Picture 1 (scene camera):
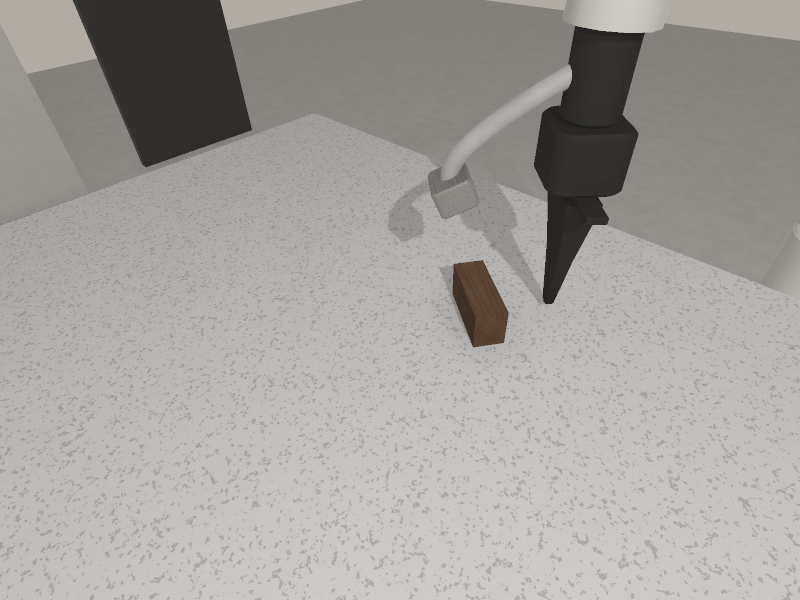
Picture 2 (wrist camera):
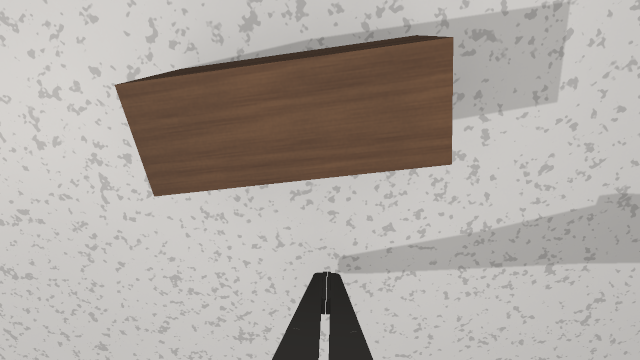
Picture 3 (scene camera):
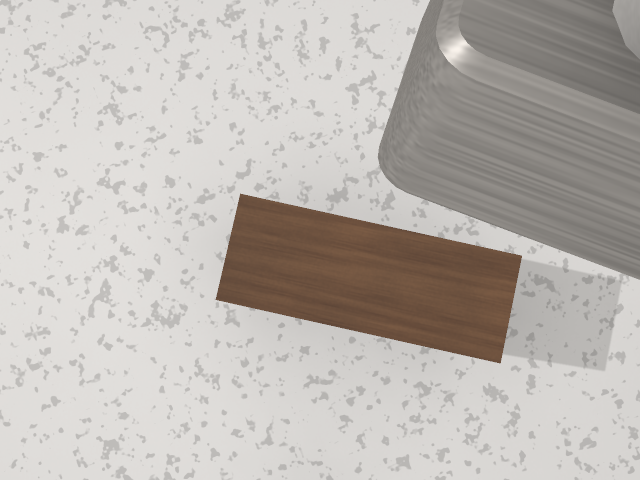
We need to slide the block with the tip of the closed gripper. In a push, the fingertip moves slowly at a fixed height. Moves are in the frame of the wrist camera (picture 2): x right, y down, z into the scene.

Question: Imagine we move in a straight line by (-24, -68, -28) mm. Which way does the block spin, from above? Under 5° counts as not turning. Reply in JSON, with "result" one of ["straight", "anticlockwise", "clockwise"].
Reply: {"result": "clockwise"}

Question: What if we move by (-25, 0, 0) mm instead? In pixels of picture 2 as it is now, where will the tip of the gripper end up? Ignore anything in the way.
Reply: (261, 279)
